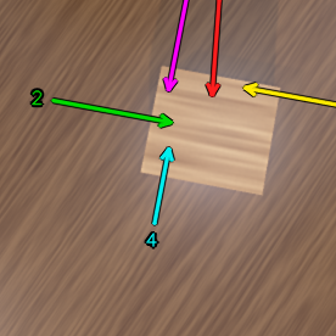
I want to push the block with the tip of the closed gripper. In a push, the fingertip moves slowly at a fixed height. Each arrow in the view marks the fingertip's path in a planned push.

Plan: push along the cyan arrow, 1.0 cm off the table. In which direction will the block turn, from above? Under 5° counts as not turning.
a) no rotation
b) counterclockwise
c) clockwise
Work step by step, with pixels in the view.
The push goes from (154, 223) to (168, 149).
In the view, it goes mostly up.
The center of mass is at (211, 130).
The push's line passes left of the center of mass.
Pushing up, left of the center of mass, turns it clockwise.
Answer: c
